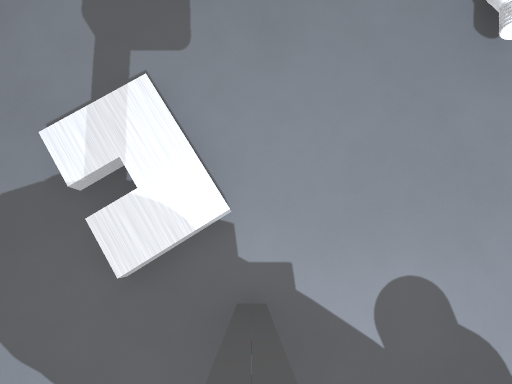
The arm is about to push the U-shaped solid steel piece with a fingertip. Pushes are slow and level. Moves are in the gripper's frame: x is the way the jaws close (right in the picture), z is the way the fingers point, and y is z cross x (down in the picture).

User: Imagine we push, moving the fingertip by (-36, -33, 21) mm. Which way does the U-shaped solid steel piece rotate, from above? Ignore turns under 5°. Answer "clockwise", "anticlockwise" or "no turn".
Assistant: no turn

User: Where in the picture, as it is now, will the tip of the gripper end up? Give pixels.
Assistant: (172, 221)
